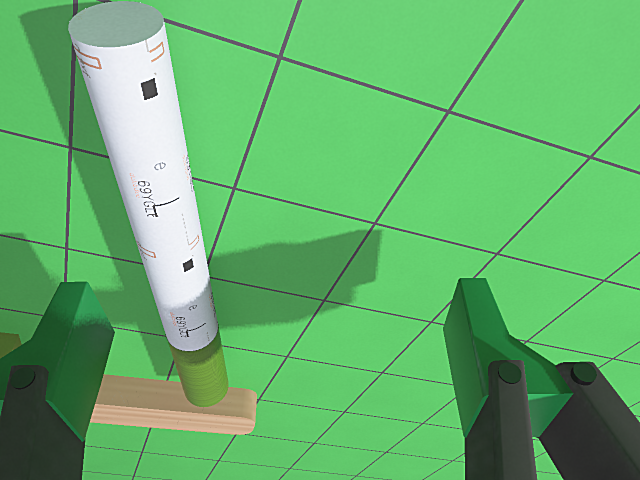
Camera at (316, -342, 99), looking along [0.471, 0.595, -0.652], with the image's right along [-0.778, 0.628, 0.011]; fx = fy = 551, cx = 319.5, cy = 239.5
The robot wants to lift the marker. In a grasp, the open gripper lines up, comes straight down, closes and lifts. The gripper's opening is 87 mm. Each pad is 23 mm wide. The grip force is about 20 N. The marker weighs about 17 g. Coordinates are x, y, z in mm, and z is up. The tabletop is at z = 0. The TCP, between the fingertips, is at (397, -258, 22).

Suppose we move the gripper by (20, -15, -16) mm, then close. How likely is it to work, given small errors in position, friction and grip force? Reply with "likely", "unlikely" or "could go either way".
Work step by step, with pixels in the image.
Open fingertips: (24, 262) and (347, 259)
Their height above the table: 7 mm
Way in: clear.
The fingers overlap it by 10 mm from their tips.
Width at the pads: 15 mm
Once gripped, the pads press on it head-on.
Weight: about 17 g
Center of mass: (177, 270), 2 mm horizontally from the middle of where it's gripped
The pads can hold that.
Answer: likely
